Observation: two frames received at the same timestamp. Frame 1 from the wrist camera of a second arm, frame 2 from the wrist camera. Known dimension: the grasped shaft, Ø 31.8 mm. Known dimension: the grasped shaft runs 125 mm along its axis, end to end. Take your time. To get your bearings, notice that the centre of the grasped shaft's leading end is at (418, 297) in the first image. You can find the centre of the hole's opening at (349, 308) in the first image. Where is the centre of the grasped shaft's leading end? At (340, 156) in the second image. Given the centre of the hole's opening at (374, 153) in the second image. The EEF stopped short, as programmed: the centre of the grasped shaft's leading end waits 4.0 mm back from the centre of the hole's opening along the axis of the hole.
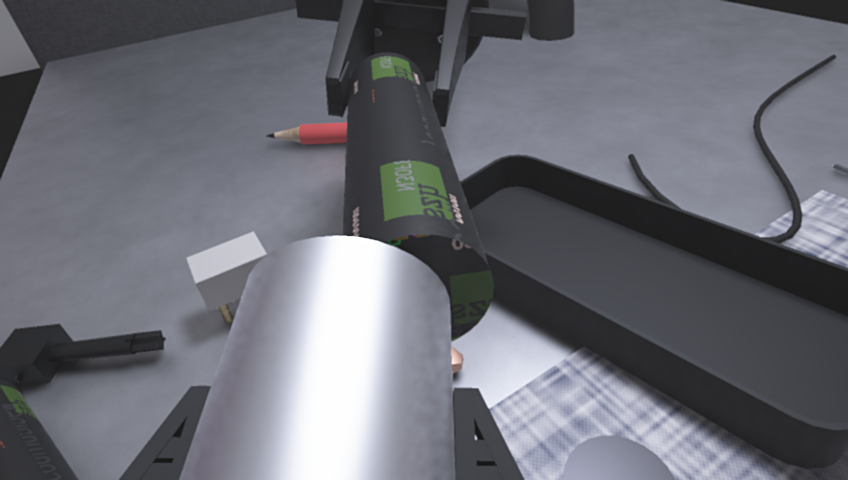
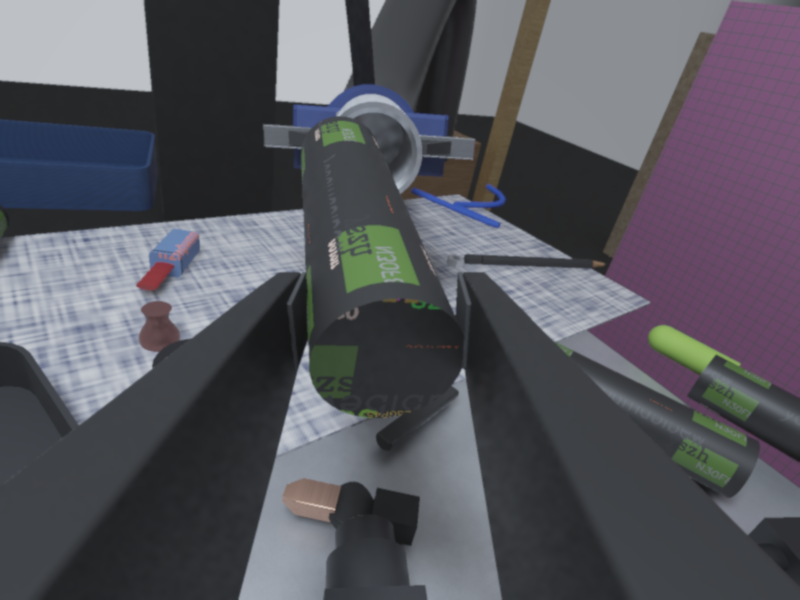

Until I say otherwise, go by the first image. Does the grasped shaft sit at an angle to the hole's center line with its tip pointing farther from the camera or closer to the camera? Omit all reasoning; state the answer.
closer
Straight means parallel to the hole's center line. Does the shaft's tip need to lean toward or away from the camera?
It needs to lean away from the camera.
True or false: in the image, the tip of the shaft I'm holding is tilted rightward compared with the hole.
True
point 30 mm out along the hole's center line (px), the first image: (363, 209)
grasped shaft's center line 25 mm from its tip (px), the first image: (408, 229)
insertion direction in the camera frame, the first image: [-0.01, 0.70, -0.71]
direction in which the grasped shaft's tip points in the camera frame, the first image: [0.11, 0.58, -0.81]
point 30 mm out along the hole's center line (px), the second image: (376, 166)
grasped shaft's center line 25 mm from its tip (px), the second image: (346, 179)
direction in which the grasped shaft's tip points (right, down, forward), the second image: [-0.18, -0.57, 0.80]
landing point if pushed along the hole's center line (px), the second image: (341, 154)
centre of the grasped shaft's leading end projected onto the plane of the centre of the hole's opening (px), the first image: (417, 313)
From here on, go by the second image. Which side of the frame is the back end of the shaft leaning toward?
Right
